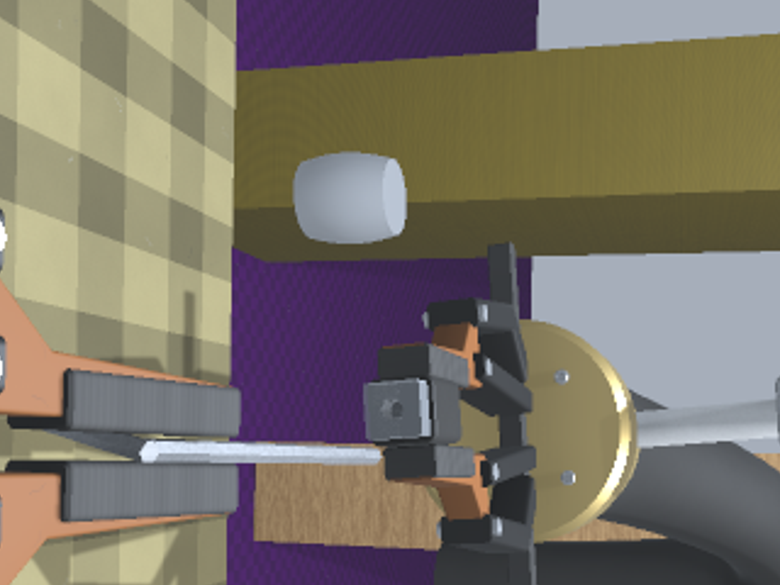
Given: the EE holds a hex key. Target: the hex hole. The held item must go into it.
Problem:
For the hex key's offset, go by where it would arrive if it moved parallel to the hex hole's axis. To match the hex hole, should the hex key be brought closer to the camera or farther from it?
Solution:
Closer
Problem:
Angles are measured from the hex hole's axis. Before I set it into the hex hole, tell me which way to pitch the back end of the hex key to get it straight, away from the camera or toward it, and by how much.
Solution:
Toward the camera by 8°
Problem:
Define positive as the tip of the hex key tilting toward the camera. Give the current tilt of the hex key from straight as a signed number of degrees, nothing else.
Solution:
8
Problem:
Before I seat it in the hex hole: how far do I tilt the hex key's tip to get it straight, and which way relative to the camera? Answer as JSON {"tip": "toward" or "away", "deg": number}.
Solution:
{"tip": "away", "deg": 8}
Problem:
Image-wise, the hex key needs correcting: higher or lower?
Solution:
Higher
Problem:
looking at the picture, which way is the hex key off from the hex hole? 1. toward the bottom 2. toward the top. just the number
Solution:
1
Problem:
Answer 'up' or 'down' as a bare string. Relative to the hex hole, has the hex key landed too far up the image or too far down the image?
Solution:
down
